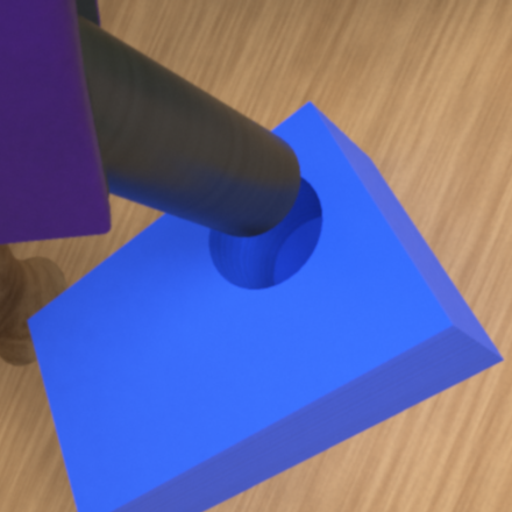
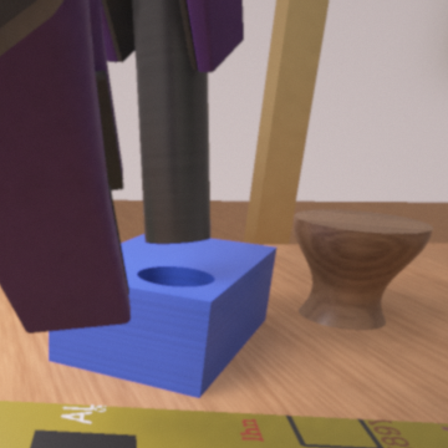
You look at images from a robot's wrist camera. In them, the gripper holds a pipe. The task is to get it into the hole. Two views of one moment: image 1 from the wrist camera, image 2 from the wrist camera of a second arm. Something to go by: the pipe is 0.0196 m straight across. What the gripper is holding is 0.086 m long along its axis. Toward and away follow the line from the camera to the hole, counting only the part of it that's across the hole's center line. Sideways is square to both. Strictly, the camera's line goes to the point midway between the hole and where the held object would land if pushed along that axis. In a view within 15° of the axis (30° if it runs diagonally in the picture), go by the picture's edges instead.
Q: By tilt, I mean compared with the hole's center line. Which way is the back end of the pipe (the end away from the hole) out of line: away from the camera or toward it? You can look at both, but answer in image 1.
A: Toward it
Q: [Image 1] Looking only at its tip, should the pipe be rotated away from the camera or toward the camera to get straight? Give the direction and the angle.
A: Toward the camera, 6.7°
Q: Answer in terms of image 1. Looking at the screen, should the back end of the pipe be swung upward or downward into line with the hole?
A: upward
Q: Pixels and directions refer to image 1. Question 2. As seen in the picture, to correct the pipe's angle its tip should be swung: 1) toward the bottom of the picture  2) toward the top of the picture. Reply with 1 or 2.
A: 1
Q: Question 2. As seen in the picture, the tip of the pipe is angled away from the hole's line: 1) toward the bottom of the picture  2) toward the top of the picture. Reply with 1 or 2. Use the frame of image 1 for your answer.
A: 2
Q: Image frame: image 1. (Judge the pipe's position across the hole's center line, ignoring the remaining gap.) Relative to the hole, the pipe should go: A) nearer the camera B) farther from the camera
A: B
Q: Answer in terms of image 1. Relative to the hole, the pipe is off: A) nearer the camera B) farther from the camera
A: A
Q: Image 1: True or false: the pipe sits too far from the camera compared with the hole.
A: False
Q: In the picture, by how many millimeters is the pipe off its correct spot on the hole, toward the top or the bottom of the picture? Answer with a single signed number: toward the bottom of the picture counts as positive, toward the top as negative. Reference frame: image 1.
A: -5.6 mm
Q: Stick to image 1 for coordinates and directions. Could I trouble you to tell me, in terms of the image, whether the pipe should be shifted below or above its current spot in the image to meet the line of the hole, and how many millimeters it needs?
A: Below, 5.6 mm
